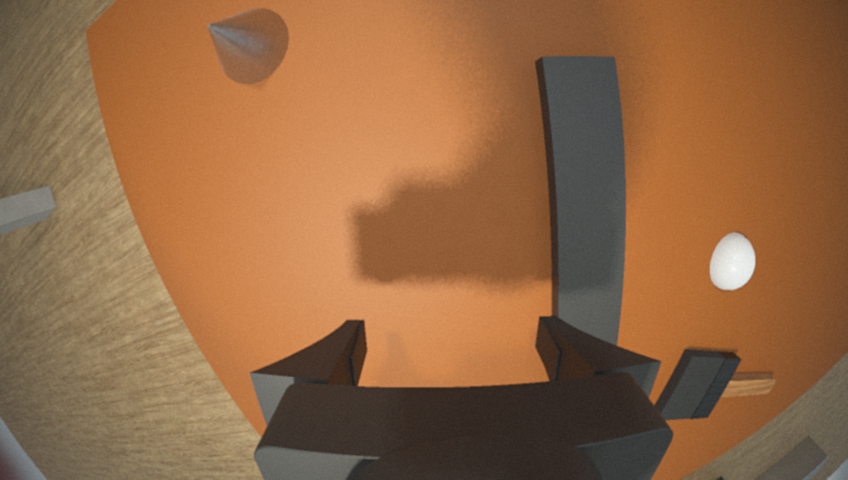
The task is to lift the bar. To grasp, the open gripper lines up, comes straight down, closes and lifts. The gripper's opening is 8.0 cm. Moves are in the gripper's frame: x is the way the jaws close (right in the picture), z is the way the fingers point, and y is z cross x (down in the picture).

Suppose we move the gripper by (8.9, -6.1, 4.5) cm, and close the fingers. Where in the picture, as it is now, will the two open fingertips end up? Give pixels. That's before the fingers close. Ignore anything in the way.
(537, 188) and (658, 192)

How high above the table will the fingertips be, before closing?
0.8 cm

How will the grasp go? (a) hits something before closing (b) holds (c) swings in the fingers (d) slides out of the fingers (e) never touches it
b
